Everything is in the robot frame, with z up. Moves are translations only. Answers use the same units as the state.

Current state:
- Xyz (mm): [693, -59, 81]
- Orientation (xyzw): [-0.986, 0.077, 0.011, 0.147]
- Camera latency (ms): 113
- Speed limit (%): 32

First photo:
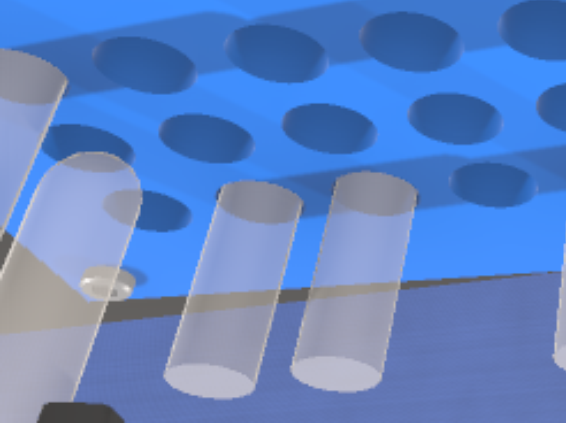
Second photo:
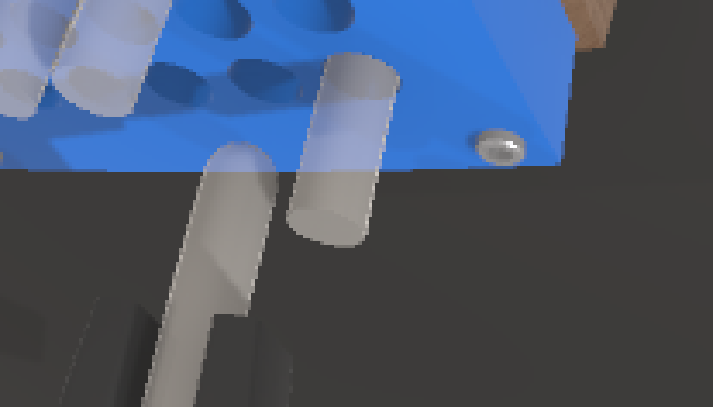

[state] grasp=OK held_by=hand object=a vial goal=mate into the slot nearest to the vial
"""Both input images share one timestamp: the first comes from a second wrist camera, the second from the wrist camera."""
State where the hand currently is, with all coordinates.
[693, -59, 81]
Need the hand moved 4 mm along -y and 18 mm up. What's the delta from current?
[0, -4, 18]
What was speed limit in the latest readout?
32%
